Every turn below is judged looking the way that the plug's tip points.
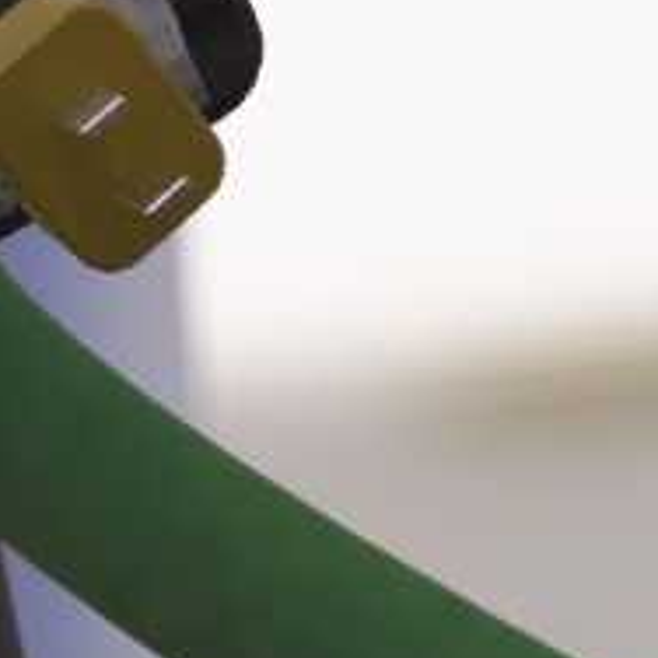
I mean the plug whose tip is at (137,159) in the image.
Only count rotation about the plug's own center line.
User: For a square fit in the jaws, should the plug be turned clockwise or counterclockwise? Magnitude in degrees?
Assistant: Counterclockwise, 11 deg
